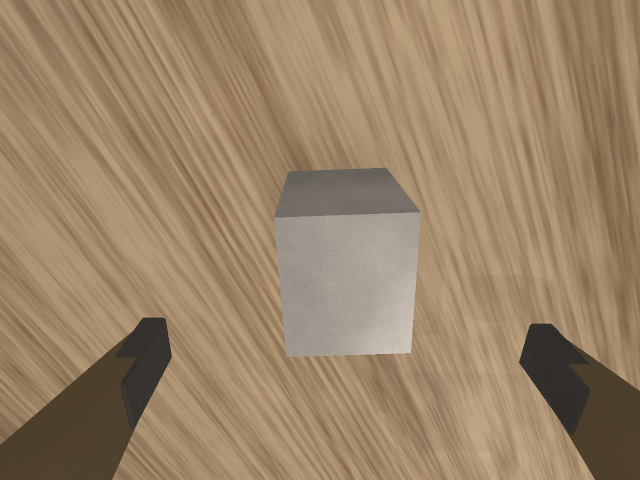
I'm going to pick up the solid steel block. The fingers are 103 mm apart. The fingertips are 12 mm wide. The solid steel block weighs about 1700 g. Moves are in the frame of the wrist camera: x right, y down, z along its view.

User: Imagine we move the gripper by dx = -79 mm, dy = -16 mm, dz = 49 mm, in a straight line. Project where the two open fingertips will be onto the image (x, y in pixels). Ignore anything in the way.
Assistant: (27, 270) and (272, 274)

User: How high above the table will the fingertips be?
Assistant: 53 mm

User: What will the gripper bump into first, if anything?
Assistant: The solid steel block
